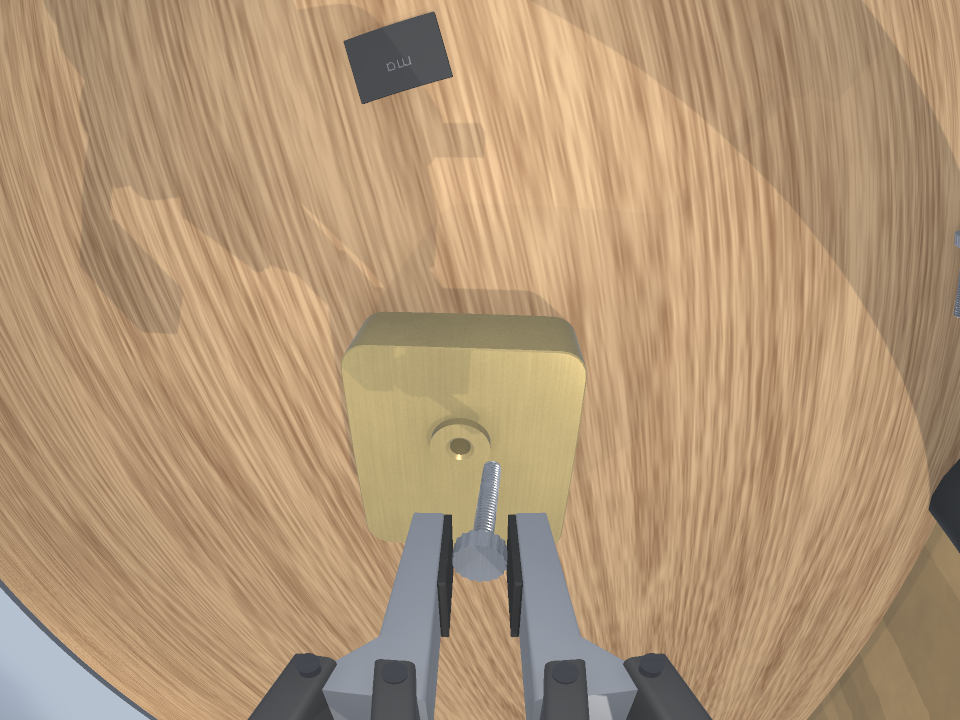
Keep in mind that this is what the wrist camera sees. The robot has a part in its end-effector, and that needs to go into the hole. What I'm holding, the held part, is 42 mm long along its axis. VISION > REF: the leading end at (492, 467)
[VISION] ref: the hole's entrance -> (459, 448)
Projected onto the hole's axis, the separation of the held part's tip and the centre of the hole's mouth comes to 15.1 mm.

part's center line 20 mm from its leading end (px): (486, 508)
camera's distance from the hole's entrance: 17.4 cm
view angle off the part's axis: 36.8°
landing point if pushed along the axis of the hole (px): (493, 439)

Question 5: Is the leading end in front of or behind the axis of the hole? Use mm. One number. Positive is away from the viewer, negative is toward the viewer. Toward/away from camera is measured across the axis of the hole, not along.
-5

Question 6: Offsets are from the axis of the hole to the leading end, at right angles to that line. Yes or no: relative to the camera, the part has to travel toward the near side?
No

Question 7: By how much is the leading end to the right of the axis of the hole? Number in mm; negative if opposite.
11

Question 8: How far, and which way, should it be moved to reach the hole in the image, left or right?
11 mm left

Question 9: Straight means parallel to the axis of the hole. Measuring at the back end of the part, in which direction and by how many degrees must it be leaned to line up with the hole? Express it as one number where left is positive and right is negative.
-3.5°

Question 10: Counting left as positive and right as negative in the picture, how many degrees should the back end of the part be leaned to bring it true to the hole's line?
-3.5°

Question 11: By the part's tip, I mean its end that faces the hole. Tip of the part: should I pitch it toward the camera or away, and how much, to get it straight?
Toward, 3.8°

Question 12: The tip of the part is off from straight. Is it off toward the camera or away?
away
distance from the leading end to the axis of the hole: 13 mm
